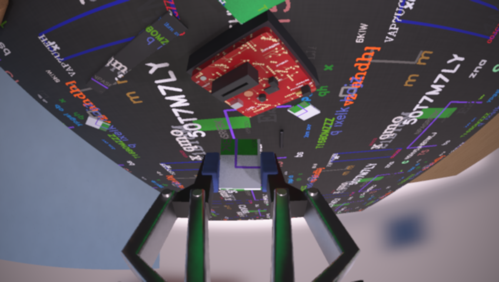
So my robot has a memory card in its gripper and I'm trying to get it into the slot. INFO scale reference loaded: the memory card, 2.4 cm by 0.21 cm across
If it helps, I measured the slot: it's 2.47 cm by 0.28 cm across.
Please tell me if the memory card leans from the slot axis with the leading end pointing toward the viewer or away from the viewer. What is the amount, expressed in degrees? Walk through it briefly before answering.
If it were straight, the memory card would be seen about 63° from end-on
It's seen about 64° from end-on
Its tail end leans 64 - 63 = 1° away from the viewer, so its leading end points toward the viewer
Final answer: 1 deg toward

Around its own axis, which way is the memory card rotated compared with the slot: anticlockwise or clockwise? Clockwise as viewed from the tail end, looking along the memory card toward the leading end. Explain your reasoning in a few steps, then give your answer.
Across its leading end, its midline runs from [221, 139] to [259, 139]
Matched to the slot, that would run from [226, 144] to [256, 134]
So it's rolled about 38° clockwise
Final answer: clockwise

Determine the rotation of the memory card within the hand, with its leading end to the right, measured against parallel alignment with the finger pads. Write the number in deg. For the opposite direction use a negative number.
1

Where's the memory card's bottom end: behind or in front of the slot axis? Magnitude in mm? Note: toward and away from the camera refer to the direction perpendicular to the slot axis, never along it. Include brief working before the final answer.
Leading end at [240, 139], slot at [234, 89]
Gap along the axis ≈ 43.9 mm
Pushed straight in, it lands at [240, 85]
Its miss has a component of 4.9 px toward the viewer
Scale that way ≈ 0.86 px/mm
Offset = 4.9 / 0.86 = 5.7 mm
Final answer: 5.7 mm in front

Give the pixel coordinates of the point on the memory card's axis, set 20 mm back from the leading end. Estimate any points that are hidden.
[240, 169]

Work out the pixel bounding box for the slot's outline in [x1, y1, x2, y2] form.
[220, 82, 248, 97]

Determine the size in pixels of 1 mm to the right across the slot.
1.4

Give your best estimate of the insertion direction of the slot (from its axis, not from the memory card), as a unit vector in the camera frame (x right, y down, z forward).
[-0.02, -0.89, 0.45]

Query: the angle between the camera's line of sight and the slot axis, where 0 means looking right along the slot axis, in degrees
51

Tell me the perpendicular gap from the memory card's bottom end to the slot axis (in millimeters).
7.2
